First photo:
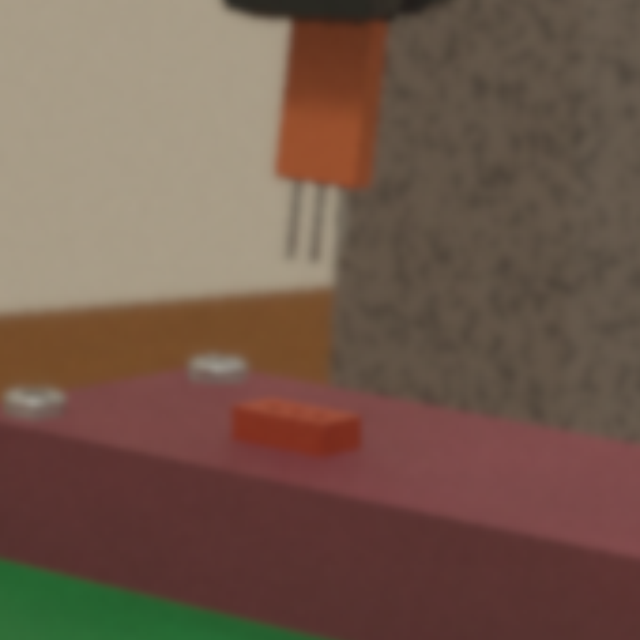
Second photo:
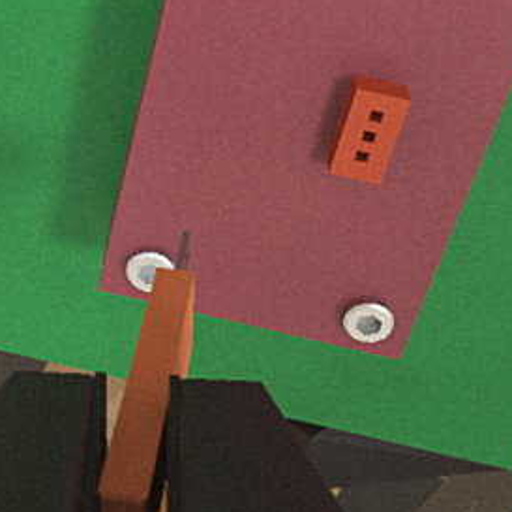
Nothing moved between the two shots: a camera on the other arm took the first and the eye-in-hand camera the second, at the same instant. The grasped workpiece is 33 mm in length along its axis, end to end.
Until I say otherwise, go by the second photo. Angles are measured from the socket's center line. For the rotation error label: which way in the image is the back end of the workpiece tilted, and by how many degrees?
Left, 5°
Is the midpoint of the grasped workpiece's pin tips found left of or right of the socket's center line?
Left
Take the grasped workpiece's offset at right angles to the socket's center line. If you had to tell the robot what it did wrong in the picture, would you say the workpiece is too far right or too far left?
I'd say it's too far left.
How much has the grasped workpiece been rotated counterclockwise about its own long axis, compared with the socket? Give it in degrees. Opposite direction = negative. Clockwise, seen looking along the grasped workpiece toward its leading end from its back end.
11
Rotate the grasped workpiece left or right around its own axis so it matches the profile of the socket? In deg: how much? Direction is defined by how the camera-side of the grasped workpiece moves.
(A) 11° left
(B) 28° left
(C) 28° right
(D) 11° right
D
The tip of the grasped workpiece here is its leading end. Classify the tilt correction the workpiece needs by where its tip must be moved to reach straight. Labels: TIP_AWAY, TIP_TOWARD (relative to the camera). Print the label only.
TIP_TOWARD
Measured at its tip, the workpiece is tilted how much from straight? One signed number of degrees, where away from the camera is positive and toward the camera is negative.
+2°
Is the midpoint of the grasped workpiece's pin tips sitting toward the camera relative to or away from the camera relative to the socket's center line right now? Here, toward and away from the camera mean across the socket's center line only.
Away
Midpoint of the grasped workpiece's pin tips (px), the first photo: (313, 263)
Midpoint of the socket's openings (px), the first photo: (296, 410)
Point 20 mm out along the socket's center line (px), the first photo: (305, 190)
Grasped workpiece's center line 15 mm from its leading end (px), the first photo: (330, 106)
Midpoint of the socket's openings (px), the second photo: (368, 137)
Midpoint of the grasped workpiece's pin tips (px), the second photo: (186, 255)
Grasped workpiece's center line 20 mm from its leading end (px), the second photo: (153, 402)
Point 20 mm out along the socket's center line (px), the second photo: (393, 263)
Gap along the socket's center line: 10 mm
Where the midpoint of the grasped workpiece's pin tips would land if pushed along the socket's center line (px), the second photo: (191, 194)
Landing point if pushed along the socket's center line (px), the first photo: (309, 369)
